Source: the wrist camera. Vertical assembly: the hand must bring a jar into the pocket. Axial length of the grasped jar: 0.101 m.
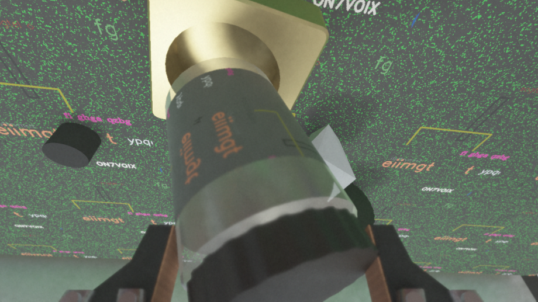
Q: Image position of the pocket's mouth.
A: (223, 79)
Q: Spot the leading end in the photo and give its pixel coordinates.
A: (222, 107)
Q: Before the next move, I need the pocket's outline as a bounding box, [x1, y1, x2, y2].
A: [165, 22, 280, 120]
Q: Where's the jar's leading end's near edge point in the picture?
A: (230, 59)
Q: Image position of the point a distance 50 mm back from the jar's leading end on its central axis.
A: (246, 172)
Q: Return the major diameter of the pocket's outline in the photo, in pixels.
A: 117 px
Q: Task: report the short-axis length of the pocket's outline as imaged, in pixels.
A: 95 px
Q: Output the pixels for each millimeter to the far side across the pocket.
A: 1.4
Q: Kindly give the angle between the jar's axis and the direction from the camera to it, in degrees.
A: 36°
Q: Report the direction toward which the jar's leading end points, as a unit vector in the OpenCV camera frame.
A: [-0.34, -0.66, 0.67]
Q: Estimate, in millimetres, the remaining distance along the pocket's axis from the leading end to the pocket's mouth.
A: 14.5 mm
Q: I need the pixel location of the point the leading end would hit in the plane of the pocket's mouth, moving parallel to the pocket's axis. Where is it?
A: (225, 91)
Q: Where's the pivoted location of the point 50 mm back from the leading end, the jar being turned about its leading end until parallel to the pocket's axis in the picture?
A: (207, 181)
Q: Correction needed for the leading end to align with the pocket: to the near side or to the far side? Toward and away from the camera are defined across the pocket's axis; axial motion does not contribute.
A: near side
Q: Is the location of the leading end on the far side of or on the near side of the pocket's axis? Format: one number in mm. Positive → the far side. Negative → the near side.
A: 8.1
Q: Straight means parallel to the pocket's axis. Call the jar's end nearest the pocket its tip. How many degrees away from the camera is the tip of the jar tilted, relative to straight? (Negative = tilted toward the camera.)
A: 9°
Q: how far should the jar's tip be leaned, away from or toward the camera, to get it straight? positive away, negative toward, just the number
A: -9°
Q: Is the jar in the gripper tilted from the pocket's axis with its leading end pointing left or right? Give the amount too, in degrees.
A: left, 18°
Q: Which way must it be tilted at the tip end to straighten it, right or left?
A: right
